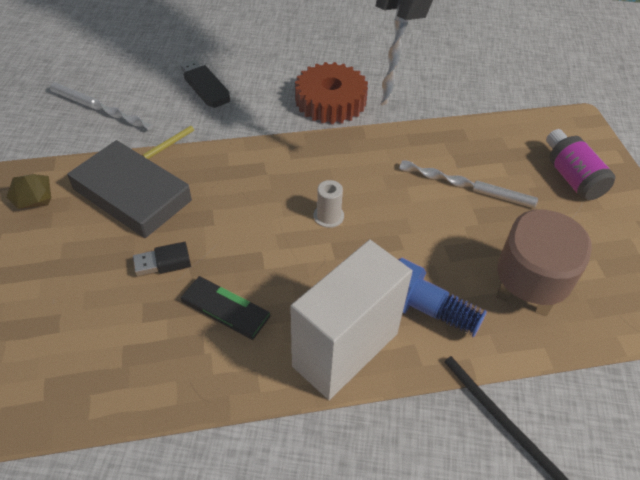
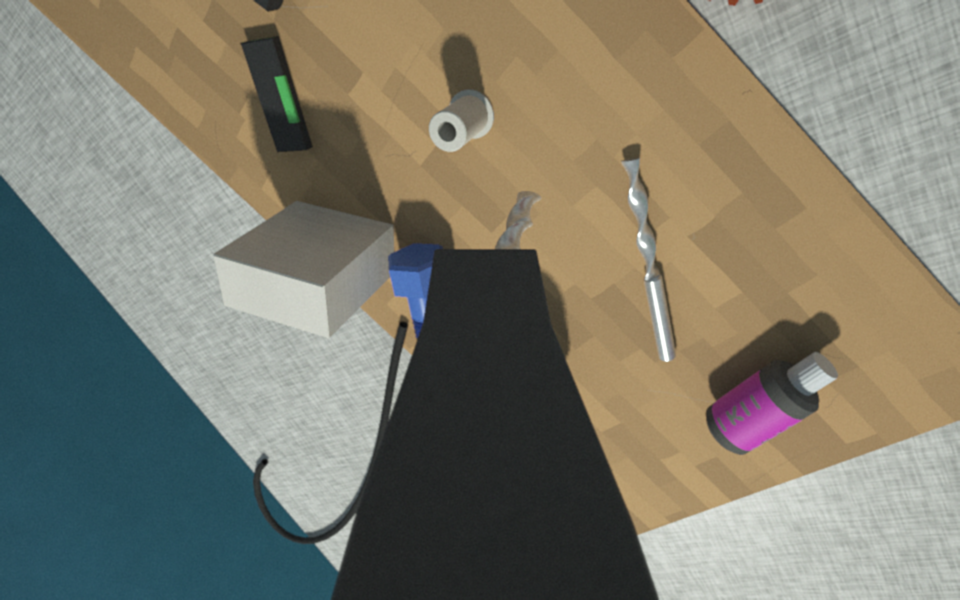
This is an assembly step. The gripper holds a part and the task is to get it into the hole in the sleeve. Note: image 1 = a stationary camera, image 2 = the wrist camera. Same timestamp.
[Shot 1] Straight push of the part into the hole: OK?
No. Tilt the part's back end 4° to the left and 8° nearer to the camera, pivoting on its leading end. Shift the part 26.0 mm to the left and 33.4 mm nearer to the camera. Then push it straight in.
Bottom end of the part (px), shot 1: (384, 103)
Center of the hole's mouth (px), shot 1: (330, 188)
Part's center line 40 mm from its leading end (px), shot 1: (398, 35)
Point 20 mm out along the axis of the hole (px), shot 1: (331, 163)
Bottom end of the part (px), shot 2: (529, 196)
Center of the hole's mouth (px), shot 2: (447, 131)
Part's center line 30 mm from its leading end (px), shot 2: (512, 242)
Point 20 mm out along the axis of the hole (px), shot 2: (423, 149)
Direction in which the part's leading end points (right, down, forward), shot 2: [0.21, -0.52, 0.83]
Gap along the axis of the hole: 38.3 mm
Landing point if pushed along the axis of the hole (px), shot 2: (562, 154)
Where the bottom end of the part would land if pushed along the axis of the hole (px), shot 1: (377, 153)
